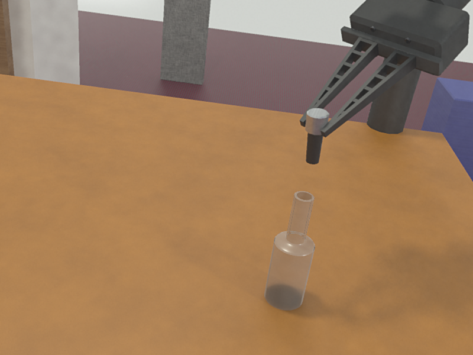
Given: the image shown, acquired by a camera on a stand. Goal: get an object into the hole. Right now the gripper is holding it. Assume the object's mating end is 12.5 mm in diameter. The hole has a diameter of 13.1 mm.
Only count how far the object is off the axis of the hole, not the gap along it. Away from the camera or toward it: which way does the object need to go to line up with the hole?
toward
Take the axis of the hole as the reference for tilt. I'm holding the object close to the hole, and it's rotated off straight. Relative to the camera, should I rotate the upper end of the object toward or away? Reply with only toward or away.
away
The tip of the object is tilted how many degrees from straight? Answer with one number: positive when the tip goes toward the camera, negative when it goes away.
-4.1°
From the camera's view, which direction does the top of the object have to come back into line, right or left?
Right
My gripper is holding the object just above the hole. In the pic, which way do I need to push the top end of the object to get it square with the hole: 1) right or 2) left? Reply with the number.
1
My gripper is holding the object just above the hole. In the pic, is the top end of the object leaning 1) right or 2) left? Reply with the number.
2
